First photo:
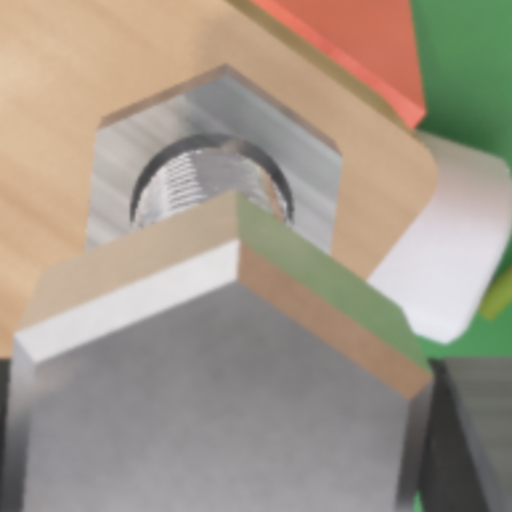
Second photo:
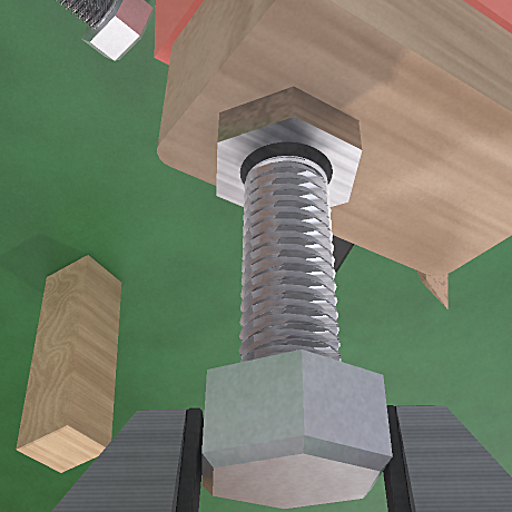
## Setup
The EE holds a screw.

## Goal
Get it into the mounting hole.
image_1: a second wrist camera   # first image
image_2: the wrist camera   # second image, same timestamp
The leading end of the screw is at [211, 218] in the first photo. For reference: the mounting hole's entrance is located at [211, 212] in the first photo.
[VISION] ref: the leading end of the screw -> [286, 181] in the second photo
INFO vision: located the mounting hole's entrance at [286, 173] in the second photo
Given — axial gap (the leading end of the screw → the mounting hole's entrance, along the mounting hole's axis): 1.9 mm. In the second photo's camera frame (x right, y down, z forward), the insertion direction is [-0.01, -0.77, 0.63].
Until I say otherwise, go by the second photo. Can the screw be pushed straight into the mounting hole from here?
Yes. It's lined up and straight, so guide it straight in.
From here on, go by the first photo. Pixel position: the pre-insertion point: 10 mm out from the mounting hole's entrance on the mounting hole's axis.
[211, 241]
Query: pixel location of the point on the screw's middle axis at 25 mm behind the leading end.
[211, 302]
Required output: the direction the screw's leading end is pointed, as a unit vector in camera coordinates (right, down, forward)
[0.00, -0.19, 0.98]
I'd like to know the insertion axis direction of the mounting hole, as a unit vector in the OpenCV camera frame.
[0.00, -0.19, 0.98]
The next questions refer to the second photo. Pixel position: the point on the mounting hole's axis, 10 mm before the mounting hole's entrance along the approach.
[287, 215]
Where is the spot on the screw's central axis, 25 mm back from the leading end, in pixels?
[288, 297]
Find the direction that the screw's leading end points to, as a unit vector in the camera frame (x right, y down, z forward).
[-0.01, -0.77, 0.63]
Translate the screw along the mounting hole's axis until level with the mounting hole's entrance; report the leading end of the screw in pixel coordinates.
[286, 173]
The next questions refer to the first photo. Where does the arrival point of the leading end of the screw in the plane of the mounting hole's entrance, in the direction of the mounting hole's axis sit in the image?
[211, 212]
